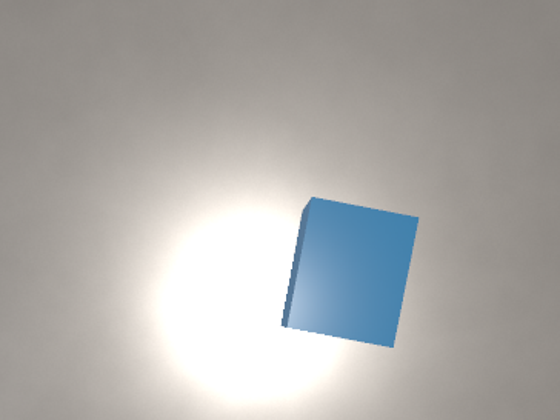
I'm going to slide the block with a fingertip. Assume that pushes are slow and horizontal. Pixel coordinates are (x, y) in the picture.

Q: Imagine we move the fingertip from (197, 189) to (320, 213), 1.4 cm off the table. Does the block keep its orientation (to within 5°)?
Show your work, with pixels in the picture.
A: In the picture, it goes mostly right.
The center of mass is at (345, 275).
The push's line passes above the center of mass.
Pushing right, above the center of mass, turns it clockwise.
Answer: No
